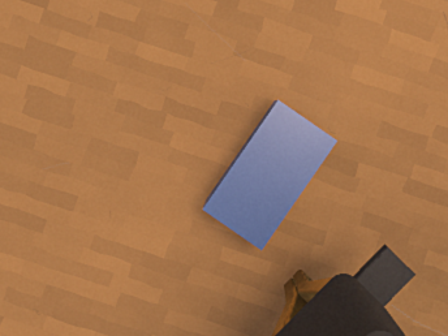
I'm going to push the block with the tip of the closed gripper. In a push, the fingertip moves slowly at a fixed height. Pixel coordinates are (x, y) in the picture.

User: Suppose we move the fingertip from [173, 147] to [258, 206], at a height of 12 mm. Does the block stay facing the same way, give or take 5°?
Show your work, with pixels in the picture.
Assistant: In the picture, it goes mostly right.
The center of mass is at [268, 171].
The push's line passes below the center of mass.
Pushing right, below the center of mass, turns it counterclockwise.
Answer: No.
